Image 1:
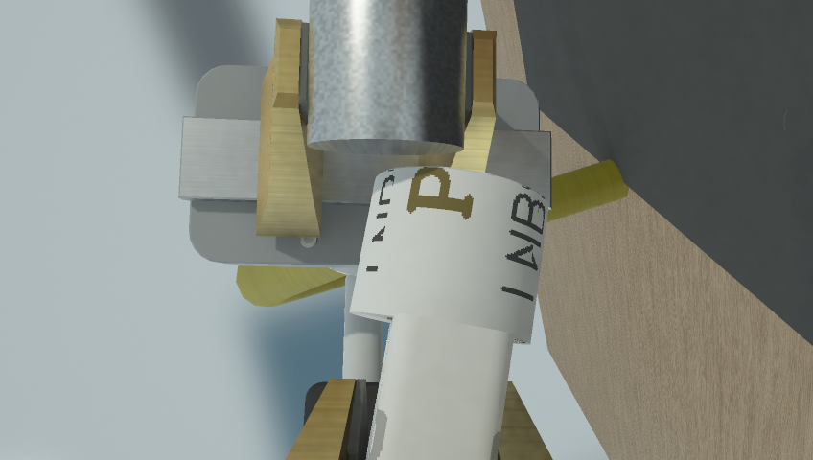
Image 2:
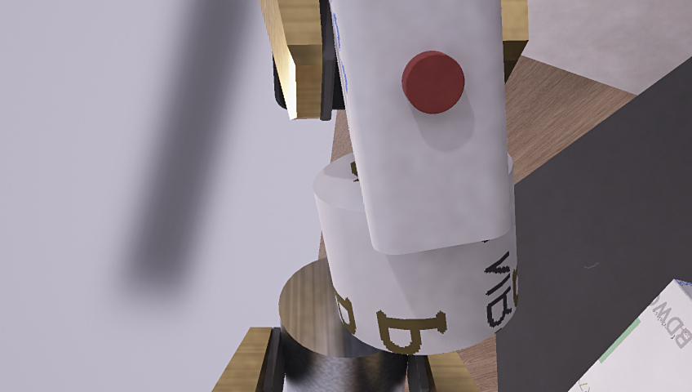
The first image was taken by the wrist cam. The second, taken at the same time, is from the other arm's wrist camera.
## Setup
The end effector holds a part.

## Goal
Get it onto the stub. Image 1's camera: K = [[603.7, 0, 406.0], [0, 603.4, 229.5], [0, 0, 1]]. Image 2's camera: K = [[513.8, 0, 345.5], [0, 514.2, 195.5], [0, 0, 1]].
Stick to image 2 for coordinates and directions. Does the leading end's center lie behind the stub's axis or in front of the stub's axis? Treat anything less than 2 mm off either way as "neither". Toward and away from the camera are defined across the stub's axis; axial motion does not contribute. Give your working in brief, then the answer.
Image 2: leading end at (425, 295), stub at (346, 301)
Image 1: leading end at (460, 194), stub at (386, 148)
Let g be the gap along the axis, d the offset away from image 2's camera, and s the offset to the right in image 2
s ≈ 13.1 mm
In image 2 it looks 1.1 mm out along the axis: 0.68 g + 0.73 d - 0.08 s = 1.1
In image 1 it looks 7.2 mm out along the axis: 0.99 g - 0.1 d + 0.02 s = 7.2
Solving: g = 6.7 mm, d = -3.3 mm
=> In front
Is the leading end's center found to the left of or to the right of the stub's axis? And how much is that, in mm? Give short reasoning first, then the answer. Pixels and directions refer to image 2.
Leading end at (425, 295), stub at (346, 301)
Gap along the axis ≈ 6.7 mm
Pushed straight on, it lands at (421, 323)
Its miss has a component of 76.3 px to the right
Scale that way ≈ 5.83 px/mm
Offset = 76.3 / 5.83 = 13.1 mm
=> Right, 13.1 mm
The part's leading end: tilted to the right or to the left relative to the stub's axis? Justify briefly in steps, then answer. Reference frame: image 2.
Leading end at (425, 295)
30 mm back along its center line: (402, 114)
If it were straight, that would be at (448, 129)
The difference has a component of 44.5 px to the left
At about 7.62 px/mm, that's 44.5 / 7.62 = 5.8 mm
Its rear end leans asin(5.8 / 30) = 11° that way, so its leading end points to the right
=> Right
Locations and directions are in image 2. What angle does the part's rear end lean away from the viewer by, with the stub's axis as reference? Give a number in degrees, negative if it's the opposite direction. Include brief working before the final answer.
If it were straight, the part would be seen about 44° from end-on
It's seen about 55° from end-on
Its rear end leans 55 - 44 = 11° away from the viewer, so its leading end points toward the viewer
=> 11
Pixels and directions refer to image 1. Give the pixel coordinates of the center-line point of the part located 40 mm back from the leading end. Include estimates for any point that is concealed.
(419, 447)
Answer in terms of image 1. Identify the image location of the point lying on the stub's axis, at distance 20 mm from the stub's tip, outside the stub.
(383, 278)
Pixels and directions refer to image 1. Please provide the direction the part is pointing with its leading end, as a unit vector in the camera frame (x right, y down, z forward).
[0.17, -0.97, 0.19]
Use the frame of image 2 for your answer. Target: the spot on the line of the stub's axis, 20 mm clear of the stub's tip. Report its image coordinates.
(347, 210)
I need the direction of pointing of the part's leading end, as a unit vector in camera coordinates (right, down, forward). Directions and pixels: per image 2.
[0.16, 0.91, 0.39]
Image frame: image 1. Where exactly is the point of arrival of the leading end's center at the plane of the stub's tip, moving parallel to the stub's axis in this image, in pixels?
(461, 153)
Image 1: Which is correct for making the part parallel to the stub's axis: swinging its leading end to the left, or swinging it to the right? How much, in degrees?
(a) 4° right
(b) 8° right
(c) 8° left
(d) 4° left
c
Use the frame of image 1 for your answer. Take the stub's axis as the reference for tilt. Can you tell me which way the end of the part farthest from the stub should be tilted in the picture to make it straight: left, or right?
Right
